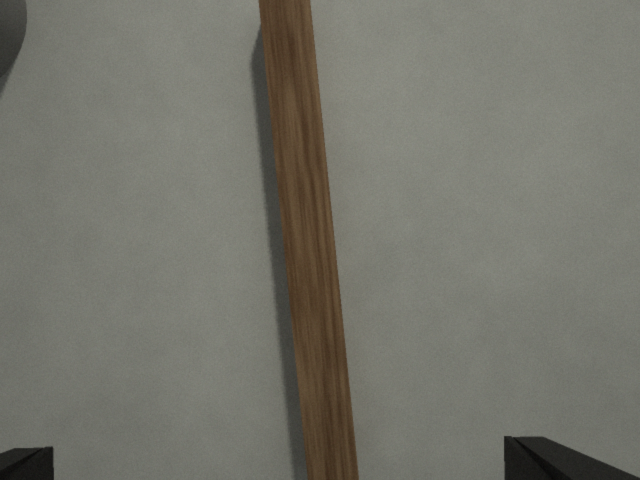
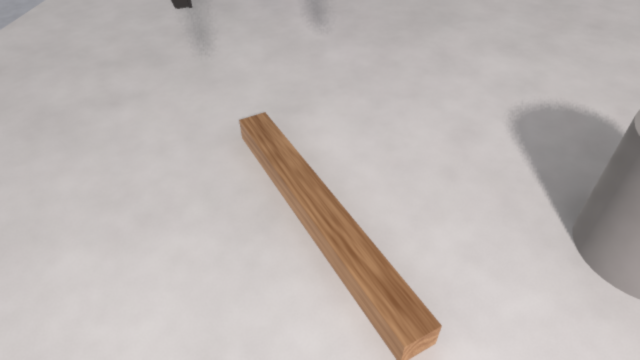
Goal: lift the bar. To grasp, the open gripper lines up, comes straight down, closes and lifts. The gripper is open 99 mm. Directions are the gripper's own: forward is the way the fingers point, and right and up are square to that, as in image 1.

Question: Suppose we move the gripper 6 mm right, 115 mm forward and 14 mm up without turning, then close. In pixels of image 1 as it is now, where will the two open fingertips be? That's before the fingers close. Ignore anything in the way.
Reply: (199, 329) and (427, 324)

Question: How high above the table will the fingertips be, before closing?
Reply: 11 mm

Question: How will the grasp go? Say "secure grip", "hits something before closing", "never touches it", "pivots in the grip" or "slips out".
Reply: secure grip

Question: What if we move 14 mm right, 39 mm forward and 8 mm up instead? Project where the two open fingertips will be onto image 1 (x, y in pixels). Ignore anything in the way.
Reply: (167, 395) and (506, 388)

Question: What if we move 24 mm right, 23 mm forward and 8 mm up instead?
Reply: (187, 411) and (563, 403)
